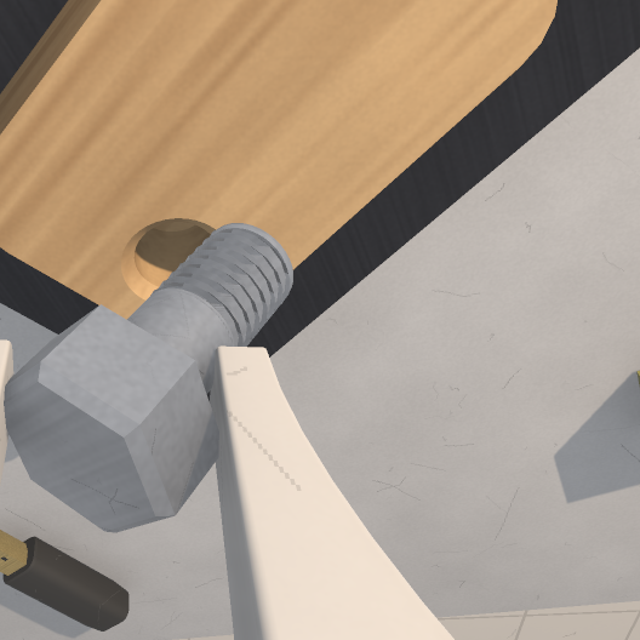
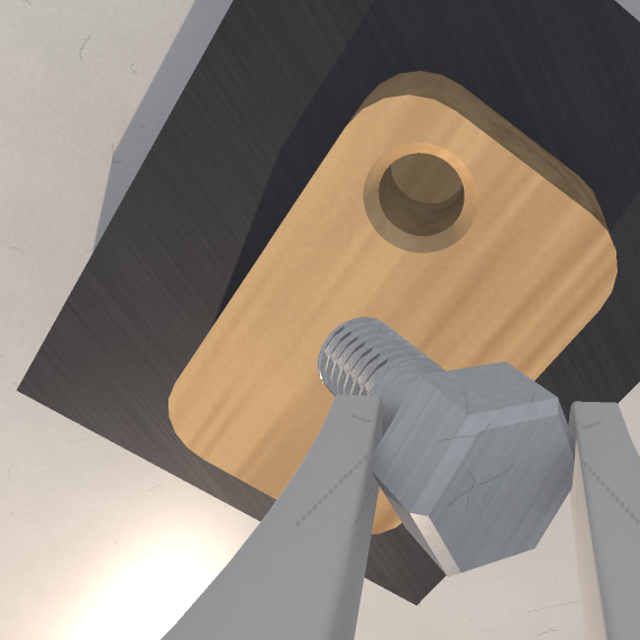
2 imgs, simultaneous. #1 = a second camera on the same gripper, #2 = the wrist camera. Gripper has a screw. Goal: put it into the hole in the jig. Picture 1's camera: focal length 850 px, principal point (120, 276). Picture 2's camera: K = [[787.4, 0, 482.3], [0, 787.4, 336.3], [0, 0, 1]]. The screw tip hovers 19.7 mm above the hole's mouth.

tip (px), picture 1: (250, 263)
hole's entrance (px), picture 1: (177, 264)
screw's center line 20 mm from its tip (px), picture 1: (162, 361)
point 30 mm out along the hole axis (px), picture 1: (187, 413)
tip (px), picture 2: (357, 356)
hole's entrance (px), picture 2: (420, 199)
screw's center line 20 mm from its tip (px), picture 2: (431, 423)
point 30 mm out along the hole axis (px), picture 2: (399, 283)
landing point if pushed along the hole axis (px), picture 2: (376, 294)
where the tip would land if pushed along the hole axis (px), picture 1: (235, 176)
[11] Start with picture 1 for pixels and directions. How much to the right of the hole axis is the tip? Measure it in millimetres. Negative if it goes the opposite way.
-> 9.8
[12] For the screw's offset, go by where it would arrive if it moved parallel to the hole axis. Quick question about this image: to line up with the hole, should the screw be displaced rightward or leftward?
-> It should be displaced leftward.
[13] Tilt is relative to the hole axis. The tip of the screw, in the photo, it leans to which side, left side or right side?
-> right
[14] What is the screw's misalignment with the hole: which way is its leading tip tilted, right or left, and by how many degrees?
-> Right, 34 degrees
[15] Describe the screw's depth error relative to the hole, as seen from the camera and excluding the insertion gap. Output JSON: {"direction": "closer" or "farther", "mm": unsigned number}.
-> {"direction": "closer", "mm": 14.1}
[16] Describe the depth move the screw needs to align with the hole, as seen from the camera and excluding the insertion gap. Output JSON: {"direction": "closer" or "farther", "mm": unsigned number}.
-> {"direction": "farther", "mm": 14.1}
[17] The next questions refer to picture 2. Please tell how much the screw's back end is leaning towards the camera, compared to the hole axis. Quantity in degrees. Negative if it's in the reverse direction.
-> 13
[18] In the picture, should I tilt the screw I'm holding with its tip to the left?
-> No
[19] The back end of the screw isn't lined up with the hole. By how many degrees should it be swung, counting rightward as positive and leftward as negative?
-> -32°
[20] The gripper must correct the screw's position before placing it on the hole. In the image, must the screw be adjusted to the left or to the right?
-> To the right
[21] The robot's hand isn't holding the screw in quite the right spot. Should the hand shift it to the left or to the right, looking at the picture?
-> It should shift it to the right.
